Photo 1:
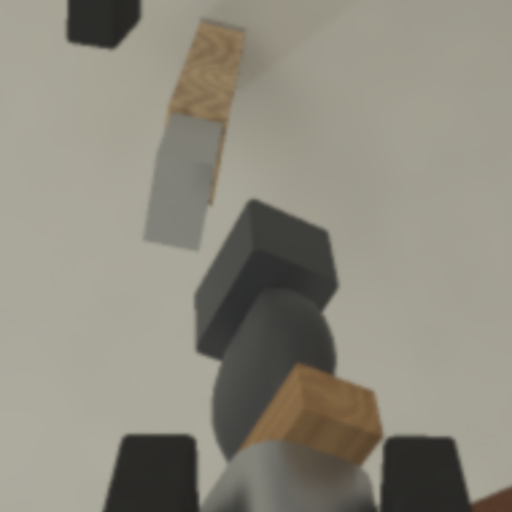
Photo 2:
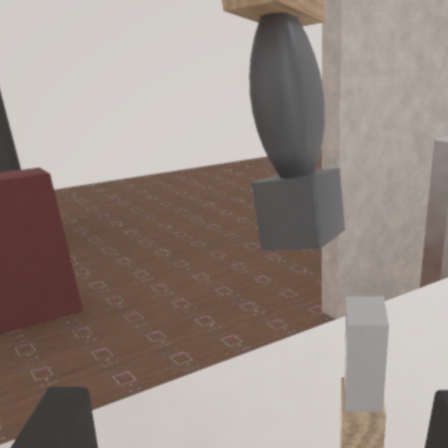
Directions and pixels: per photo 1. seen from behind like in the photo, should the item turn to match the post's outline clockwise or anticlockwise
anticlockwise

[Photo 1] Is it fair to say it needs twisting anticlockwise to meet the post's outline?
Yes

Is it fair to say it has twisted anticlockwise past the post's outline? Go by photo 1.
No

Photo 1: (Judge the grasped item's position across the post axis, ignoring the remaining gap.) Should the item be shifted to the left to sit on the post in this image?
Yes

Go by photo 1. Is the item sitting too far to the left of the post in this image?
No

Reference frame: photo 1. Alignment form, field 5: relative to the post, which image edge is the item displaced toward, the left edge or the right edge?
Right edge

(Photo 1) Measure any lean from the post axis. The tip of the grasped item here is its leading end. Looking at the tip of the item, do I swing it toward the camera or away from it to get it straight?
Away

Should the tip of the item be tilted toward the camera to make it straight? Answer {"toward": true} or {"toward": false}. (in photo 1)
{"toward": false}

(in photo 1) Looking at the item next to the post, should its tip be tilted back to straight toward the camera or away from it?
Its tip should be tilted back away from the camera.

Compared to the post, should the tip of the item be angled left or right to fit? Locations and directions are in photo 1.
Right.

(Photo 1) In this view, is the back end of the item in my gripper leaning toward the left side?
No

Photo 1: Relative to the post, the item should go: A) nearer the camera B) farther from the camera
A

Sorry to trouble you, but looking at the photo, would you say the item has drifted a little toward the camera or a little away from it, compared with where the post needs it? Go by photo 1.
away

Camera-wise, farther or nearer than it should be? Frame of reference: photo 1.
Farther
